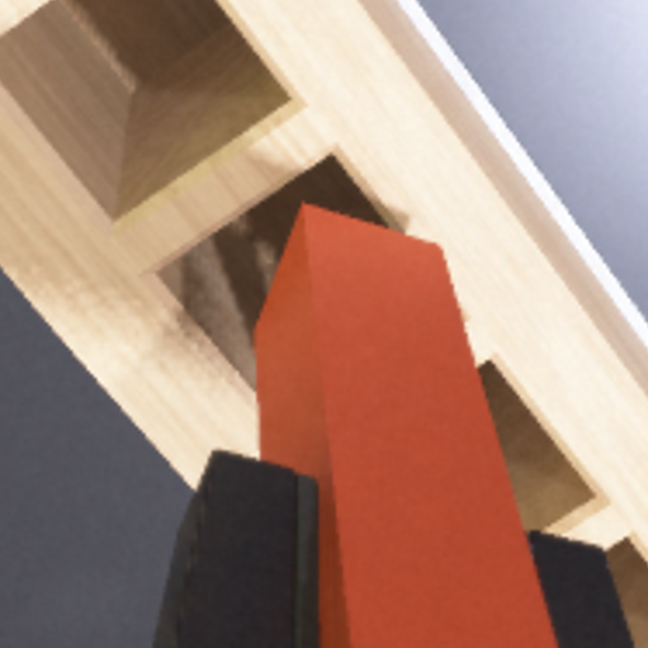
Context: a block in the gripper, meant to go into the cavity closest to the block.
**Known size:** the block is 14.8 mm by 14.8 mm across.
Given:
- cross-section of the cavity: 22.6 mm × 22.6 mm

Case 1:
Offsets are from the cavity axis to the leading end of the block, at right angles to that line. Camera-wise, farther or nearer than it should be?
Nearer
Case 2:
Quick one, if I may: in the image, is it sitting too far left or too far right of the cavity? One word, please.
right
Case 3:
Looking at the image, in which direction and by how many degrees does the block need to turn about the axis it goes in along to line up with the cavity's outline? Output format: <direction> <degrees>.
clockwise 35
